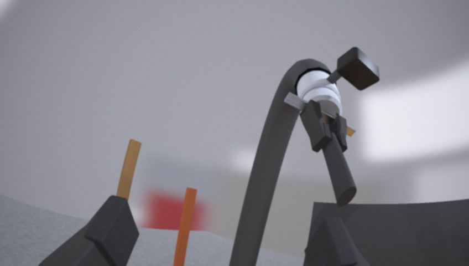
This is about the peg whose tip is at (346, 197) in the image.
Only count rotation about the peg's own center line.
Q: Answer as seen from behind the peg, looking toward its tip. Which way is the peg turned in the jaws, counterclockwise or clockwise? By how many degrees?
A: Clockwise, 17°

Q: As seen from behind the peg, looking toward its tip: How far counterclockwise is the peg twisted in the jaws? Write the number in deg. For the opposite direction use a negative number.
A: -17

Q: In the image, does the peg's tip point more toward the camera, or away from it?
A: Toward

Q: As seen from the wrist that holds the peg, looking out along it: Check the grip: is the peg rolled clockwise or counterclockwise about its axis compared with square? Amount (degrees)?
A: Clockwise, 17°
